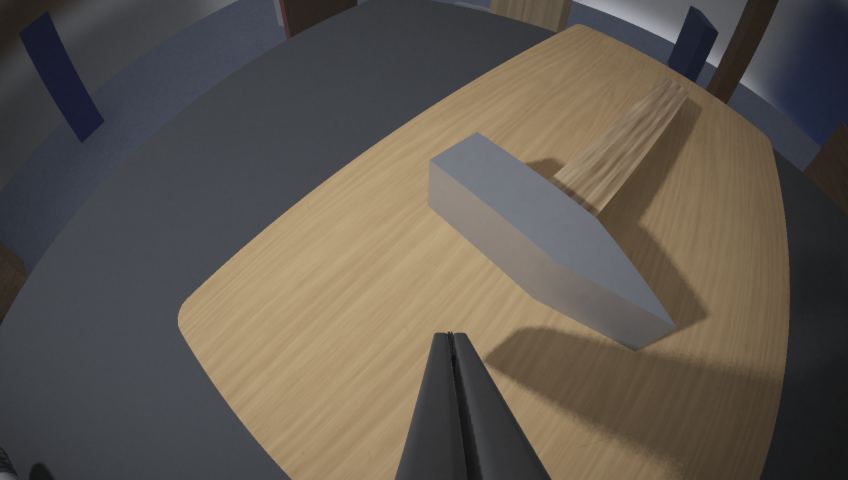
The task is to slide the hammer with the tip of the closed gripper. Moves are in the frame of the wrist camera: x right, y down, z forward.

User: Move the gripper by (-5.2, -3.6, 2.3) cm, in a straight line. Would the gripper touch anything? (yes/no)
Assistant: no

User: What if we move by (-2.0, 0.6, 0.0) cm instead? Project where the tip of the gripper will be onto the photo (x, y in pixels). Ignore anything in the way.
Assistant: (390, 363)
